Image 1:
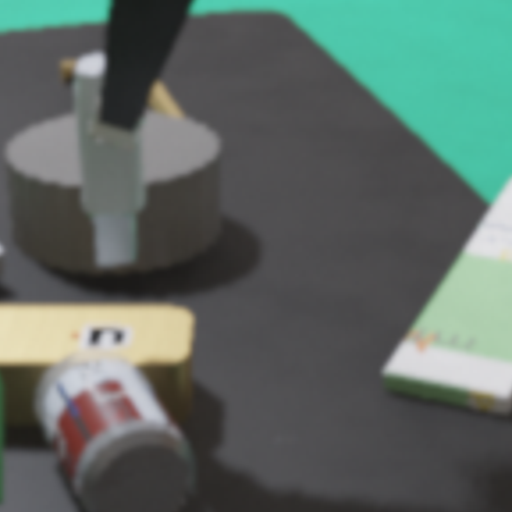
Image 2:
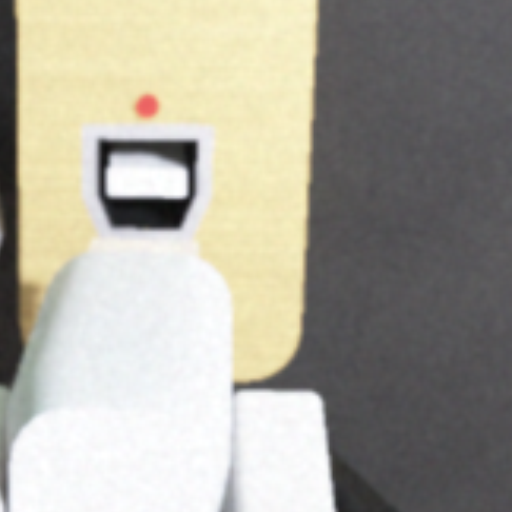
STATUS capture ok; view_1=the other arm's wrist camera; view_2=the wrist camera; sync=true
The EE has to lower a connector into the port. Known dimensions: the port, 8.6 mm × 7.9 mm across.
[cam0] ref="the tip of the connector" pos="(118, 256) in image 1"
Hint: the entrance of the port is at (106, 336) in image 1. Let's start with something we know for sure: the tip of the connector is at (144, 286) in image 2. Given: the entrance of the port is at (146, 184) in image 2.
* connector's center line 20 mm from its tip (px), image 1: (111, 167)
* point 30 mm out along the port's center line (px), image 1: (100, 206)
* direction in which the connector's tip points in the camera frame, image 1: [0.06, 0.83, 0.56]
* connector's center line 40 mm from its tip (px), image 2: (112, 484)
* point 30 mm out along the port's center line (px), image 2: (142, 289)
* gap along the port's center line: 18.9 mm
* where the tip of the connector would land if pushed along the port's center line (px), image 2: (146, 220)
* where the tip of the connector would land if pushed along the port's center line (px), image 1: (121, 336)
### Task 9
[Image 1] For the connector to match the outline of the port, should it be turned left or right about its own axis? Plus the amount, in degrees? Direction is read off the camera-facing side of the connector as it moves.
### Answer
right, 1°
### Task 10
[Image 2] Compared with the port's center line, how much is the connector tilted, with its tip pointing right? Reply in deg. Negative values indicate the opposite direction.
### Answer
+2
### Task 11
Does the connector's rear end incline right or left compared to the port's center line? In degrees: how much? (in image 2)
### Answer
left, 2°
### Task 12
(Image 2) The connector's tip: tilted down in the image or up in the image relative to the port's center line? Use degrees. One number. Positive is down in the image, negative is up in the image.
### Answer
+1
